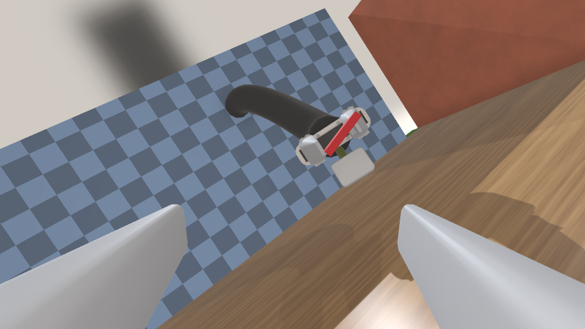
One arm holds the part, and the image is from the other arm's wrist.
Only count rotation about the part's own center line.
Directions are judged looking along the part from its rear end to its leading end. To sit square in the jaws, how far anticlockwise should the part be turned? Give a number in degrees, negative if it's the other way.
20

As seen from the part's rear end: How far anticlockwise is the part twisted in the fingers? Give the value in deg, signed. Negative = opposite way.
-20
